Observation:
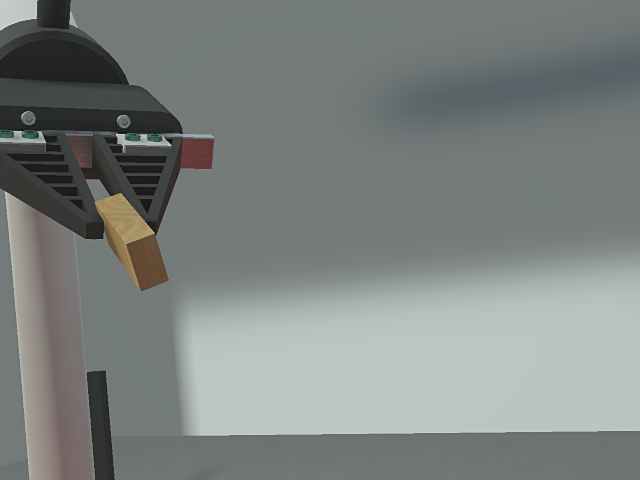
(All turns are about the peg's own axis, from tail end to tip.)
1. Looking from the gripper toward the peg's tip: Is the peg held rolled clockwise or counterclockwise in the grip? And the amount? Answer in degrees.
clockwise, 19.0°
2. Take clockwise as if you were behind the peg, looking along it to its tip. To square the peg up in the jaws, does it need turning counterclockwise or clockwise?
counterclockwise
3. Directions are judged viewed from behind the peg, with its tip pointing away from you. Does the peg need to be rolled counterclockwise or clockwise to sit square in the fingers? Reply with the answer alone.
counterclockwise
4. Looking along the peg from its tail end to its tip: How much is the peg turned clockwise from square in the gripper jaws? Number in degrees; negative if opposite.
19.0
